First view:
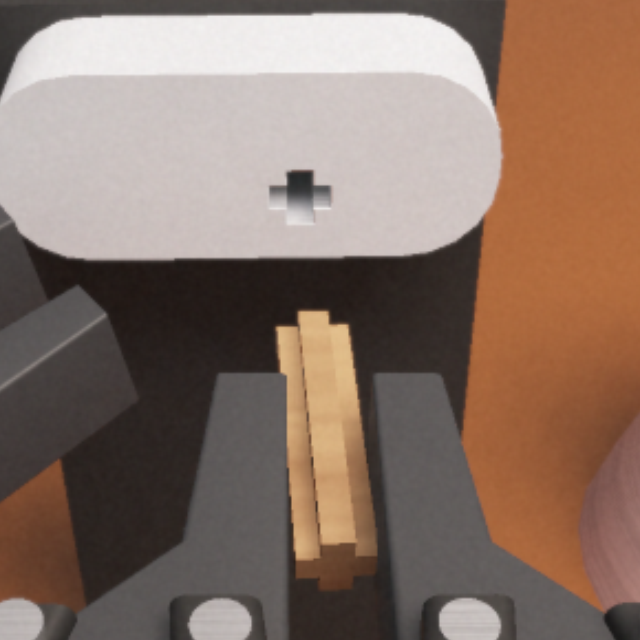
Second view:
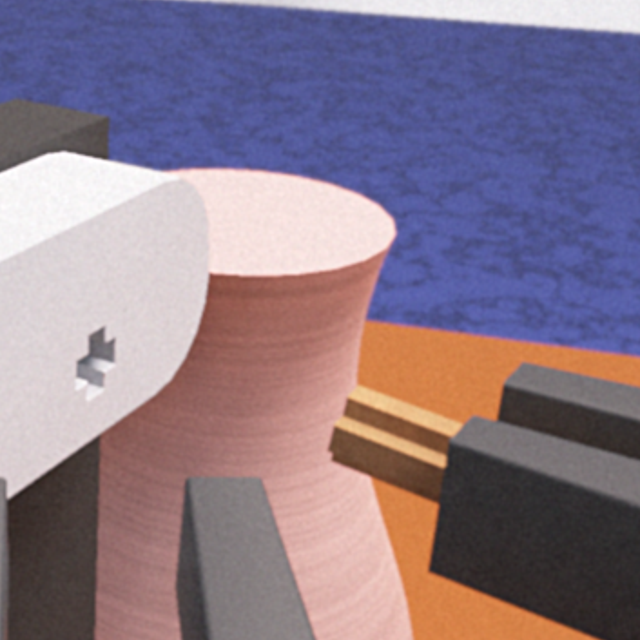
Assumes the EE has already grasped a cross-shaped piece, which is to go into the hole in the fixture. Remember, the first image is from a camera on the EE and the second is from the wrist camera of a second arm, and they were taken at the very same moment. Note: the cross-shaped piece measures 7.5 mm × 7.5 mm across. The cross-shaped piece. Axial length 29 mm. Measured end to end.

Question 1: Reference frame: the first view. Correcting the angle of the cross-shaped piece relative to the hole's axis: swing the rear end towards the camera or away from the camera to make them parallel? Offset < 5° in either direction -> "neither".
Towards
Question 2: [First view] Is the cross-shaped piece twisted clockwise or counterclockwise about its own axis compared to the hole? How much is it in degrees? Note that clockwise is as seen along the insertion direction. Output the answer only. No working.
Clockwise, 1°
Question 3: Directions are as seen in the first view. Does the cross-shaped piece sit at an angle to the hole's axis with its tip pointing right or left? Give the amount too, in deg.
Left, 3°
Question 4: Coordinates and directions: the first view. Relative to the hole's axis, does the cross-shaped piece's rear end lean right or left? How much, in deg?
Right, 3°
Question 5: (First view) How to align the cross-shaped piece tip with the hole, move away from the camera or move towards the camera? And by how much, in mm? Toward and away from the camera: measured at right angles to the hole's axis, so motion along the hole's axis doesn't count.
Away, 1 mm
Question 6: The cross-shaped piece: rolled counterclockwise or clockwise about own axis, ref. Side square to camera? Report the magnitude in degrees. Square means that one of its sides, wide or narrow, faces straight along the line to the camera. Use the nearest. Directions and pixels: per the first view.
Clockwise, 6°
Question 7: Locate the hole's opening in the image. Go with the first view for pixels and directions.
(299, 197)
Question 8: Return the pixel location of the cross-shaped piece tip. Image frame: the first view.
(312, 335)
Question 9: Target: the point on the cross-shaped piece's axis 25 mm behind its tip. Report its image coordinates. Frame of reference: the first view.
(333, 531)
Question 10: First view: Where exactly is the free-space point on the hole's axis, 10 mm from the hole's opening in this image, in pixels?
(301, 242)
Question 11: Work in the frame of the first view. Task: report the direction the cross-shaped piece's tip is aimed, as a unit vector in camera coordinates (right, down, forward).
[-0.08, -0.69, 0.72]
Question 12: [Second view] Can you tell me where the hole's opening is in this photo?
(96, 362)
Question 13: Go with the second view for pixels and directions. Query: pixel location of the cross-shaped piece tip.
(344, 423)
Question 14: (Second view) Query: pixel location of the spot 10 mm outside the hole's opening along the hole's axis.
(174, 386)
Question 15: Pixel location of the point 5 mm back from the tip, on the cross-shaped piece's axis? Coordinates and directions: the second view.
(391, 441)
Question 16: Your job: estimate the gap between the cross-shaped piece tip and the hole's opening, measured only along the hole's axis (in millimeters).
29 mm
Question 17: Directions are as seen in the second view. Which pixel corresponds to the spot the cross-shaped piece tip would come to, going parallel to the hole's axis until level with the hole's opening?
(101, 351)
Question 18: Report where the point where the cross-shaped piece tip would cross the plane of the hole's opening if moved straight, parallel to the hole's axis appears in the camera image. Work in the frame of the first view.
(307, 190)
